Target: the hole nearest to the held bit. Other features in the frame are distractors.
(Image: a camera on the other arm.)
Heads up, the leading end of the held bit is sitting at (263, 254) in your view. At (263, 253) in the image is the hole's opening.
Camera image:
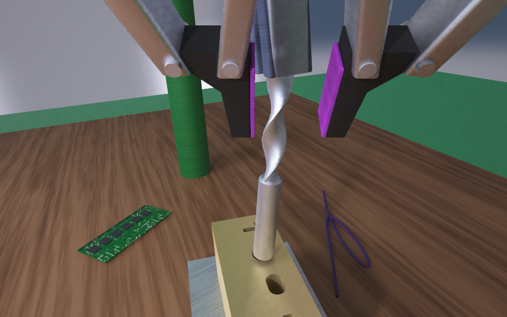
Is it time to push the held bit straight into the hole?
Not yet. Tilt the held bit's top 6° left and 2° farther from the camera, pivoting on its lower end. Move the held bit 3.4 mm farther from the camera. Then guide it straight in.
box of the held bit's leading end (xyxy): [255, 248, 271, 260]
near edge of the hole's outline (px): (263, 260)
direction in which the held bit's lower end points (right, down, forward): [-0.06, 0.89, 0.44]
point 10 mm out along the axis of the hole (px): (262, 240)
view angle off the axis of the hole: 50°
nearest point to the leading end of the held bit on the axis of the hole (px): (263, 251)
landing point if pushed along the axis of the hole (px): (263, 256)
